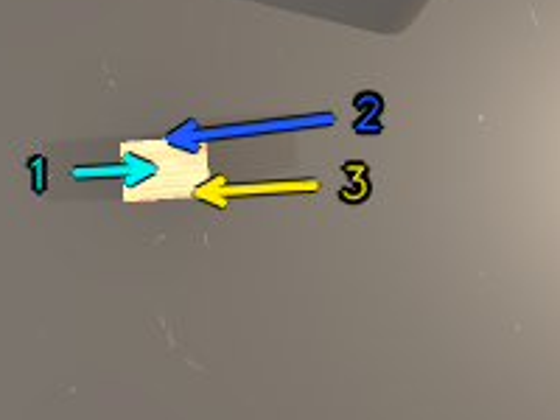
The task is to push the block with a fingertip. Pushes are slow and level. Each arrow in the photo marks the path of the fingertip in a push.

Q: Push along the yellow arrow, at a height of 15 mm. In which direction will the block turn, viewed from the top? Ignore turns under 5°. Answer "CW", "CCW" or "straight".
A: CW
